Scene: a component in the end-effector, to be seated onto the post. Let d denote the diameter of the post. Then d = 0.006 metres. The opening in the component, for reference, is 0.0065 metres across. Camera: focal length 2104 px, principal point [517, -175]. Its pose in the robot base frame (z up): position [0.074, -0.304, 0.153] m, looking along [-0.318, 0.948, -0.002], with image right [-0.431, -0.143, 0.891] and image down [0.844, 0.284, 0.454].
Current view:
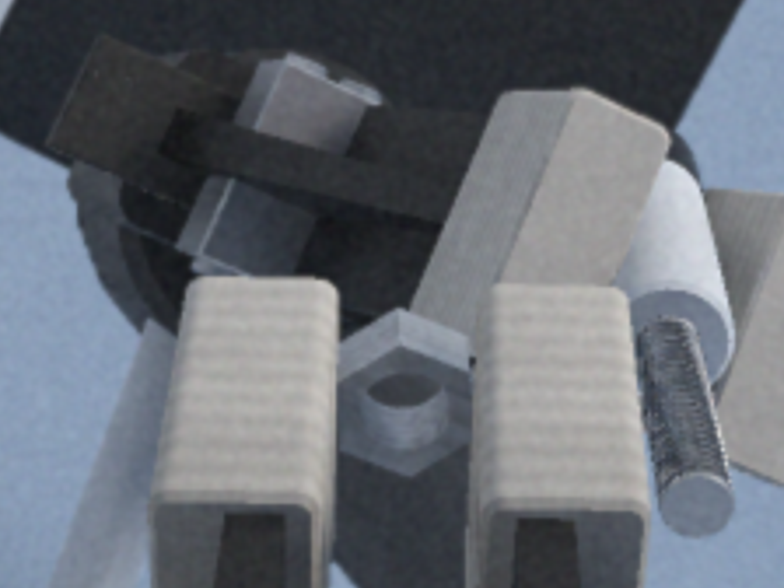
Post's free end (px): [697, 507]
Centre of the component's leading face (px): [402, 370]
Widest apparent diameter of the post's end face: 76 px
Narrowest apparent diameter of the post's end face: 65 px
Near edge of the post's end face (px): [695, 474]
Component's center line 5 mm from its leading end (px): [404, 410]
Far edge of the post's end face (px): [699, 539]
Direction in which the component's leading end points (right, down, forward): [-0.08, -0.33, 0.94]
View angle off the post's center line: 36 degrees
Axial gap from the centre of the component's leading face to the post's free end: 1.5 mm
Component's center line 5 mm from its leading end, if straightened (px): [401, 408]
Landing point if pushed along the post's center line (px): [403, 360]
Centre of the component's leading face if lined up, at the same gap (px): [699, 519]
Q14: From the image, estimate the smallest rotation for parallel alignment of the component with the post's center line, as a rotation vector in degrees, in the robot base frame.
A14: [3, 2, -1]
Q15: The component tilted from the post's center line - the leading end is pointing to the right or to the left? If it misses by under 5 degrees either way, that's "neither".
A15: neither
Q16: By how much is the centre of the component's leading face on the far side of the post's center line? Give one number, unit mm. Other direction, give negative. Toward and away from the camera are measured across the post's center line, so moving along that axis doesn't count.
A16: -14.6
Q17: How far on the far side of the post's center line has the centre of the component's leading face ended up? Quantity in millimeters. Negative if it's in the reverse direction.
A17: -14.6
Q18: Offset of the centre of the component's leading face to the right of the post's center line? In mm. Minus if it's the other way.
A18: -21.2
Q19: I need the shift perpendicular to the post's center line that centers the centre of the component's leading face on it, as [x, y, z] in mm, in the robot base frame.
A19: [-0.5, 4.5, 25.4]
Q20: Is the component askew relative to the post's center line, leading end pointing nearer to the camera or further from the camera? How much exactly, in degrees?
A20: 2 degrees nearer
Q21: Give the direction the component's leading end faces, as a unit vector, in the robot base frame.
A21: [-0.54, 0.81, -0.22]
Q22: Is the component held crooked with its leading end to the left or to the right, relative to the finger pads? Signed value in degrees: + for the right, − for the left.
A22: -3
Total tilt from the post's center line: 4 degrees
